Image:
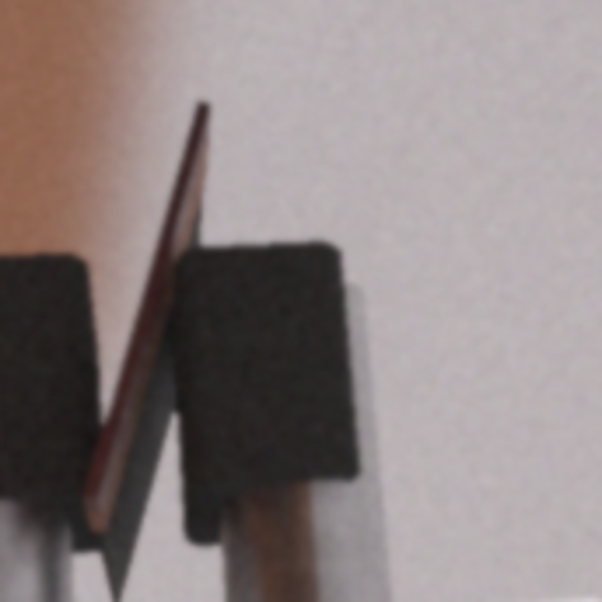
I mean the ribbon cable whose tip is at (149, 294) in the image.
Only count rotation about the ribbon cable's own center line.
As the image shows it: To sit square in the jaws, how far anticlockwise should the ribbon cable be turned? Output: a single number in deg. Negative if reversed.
18

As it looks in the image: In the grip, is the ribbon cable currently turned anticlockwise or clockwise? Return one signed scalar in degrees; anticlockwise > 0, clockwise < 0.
-18
